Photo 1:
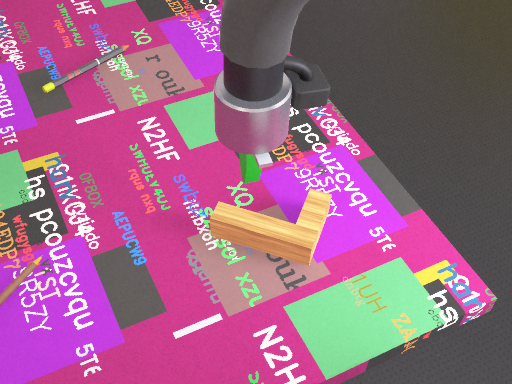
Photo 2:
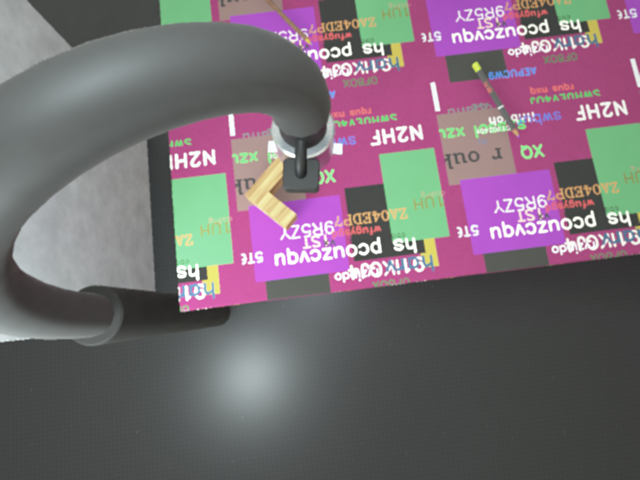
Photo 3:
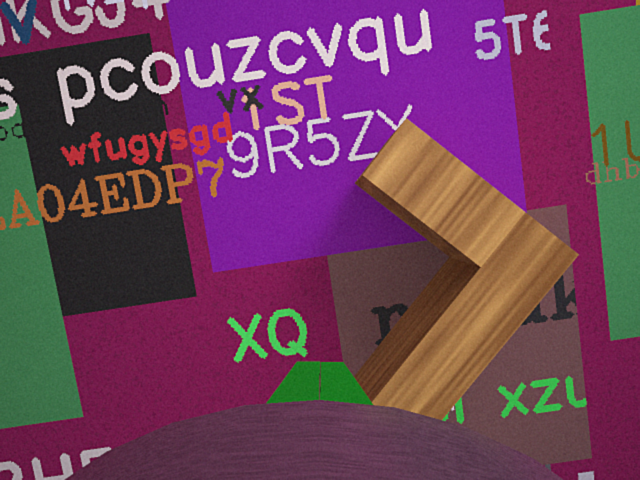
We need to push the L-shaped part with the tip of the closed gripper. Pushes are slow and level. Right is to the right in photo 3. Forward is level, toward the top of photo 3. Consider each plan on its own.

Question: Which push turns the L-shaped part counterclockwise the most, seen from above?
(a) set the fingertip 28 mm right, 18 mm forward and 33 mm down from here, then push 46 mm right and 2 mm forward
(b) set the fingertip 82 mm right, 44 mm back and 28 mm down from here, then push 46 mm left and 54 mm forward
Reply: (a)

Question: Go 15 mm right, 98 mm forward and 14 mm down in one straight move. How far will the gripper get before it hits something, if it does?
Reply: All the way

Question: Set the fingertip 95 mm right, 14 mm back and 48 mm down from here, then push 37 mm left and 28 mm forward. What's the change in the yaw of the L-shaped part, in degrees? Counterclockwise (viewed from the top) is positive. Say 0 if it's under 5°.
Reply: 0

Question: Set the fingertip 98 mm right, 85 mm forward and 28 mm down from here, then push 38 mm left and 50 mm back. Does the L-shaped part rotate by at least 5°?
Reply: No.

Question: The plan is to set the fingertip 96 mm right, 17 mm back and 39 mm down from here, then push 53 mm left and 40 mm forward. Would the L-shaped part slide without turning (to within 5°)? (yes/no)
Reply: yes

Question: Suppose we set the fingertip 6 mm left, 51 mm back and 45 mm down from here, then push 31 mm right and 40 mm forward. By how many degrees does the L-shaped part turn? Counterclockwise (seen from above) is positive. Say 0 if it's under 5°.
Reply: 0

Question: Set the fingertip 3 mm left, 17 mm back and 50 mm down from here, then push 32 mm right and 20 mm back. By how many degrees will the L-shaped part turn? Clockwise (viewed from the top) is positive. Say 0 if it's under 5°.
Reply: -22

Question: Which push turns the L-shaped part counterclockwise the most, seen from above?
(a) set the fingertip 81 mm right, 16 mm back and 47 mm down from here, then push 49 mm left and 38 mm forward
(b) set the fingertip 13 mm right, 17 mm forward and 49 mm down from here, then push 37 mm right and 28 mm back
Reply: (b)
